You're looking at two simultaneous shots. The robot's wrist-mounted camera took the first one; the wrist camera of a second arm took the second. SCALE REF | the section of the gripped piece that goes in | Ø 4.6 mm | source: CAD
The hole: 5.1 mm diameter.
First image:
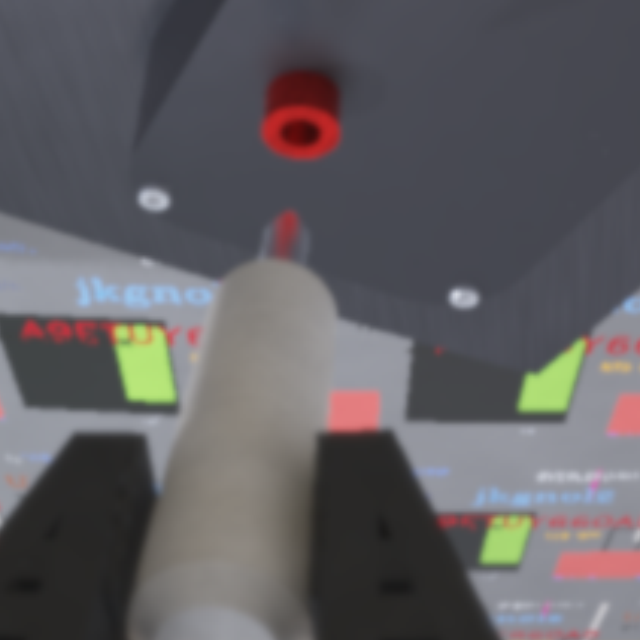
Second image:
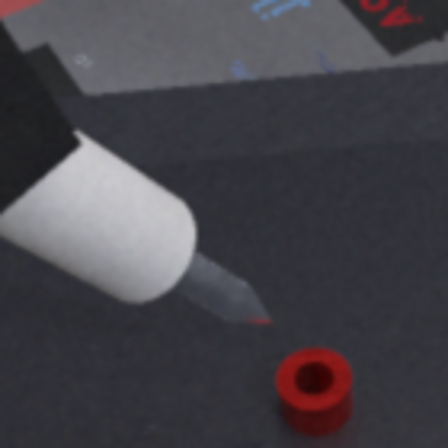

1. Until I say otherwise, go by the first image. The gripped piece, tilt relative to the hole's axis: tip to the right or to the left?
right
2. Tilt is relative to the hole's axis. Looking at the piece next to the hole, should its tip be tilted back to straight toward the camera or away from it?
Its tip should be tilted back toward the camera.
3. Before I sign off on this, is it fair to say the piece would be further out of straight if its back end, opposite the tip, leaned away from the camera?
No
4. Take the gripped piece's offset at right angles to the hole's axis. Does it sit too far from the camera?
No.
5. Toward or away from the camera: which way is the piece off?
Toward the camera
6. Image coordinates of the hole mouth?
(300, 133)
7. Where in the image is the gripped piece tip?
(291, 212)
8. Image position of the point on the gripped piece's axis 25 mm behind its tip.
(272, 316)
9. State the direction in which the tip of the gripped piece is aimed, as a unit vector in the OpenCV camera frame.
[0.00, -0.33, 0.94]
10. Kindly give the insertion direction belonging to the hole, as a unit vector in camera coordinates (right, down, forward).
[0.00, -0.76, 0.65]
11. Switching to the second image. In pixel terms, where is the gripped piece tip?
(267, 321)
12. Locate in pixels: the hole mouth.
(314, 378)
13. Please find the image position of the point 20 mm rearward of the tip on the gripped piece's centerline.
(173, 264)
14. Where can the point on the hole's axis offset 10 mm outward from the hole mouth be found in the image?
(309, 330)
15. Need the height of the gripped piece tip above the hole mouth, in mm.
16.0
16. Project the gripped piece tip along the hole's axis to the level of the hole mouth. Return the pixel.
(278, 399)
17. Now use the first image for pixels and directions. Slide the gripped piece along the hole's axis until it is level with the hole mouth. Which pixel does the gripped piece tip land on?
(297, 103)
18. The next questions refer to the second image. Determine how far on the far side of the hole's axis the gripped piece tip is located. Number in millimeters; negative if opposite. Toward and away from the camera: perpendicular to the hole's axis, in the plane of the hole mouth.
-2.5
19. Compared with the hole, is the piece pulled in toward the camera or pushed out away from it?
Pulled in
